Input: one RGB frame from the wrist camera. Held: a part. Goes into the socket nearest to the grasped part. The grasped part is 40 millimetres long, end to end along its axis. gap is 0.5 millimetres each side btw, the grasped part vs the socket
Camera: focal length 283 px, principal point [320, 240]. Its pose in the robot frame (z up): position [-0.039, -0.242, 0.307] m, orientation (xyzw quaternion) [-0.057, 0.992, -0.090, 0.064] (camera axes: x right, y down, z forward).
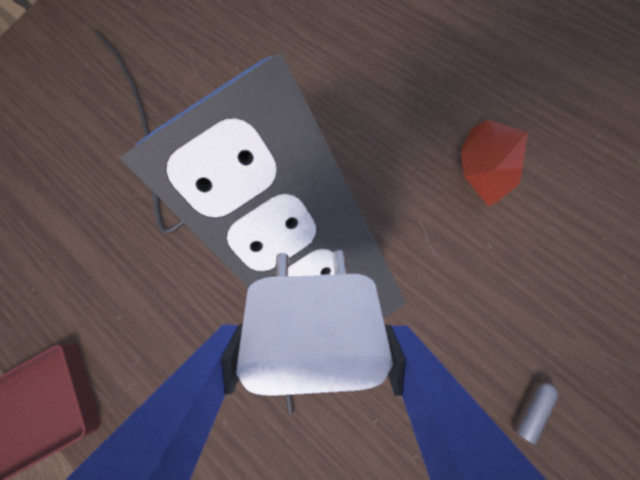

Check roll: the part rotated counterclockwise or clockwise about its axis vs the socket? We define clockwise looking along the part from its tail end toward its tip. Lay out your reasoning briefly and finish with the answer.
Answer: Across its tip, its midline runs from [276, 255] to [344, 253]
Matched to the socket, that would run from [281, 265] to [342, 243]
So it's rolled about 26° clockwise
Answer: clockwise

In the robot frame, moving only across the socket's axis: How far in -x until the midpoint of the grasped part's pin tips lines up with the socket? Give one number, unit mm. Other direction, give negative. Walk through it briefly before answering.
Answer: Move right ≈ -9.6 mm, along [-0.83, -0.54, -0.13]
Move away from the camera ≈ 6.2 mm, along [-0.30, 0.64, -0.71]
x: -9.6 × -0.83 + 6.2 × -0.3 = 6.1 mm
Answer: -6.1

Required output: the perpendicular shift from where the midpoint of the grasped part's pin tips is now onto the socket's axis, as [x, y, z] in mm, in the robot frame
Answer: [6.1, 9.1, -3.2]

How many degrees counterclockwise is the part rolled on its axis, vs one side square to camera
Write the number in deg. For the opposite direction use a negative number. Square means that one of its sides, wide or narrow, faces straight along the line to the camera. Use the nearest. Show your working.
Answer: Across its tip, its midline runs from [276, 255] to [344, 253]
Square to the camera, that would run from [276, 256] to [344, 253]
So it's rolled about 0°
Answer: 0

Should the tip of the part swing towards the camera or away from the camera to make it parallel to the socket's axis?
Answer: away

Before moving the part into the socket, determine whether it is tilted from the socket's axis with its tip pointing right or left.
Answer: right

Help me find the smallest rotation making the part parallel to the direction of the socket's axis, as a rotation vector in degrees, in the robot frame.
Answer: [16, -5, 15]

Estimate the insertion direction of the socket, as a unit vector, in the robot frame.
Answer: [0.46, -0.55, -0.69]

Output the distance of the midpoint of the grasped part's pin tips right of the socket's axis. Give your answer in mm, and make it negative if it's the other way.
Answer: 9.6

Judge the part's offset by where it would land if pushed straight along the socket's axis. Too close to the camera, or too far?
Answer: Too close.

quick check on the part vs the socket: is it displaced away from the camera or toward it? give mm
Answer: toward the camera, 6.2 mm
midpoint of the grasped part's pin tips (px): [310, 254]
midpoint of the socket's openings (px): [274, 234]
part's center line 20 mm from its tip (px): [312, 307]
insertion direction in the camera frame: [-0.31, -0.46, 0.83]
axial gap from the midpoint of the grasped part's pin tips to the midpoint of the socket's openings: 35.0 mm
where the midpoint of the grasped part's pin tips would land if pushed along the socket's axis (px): [288, 214]
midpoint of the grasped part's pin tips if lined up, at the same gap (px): [291, 279]
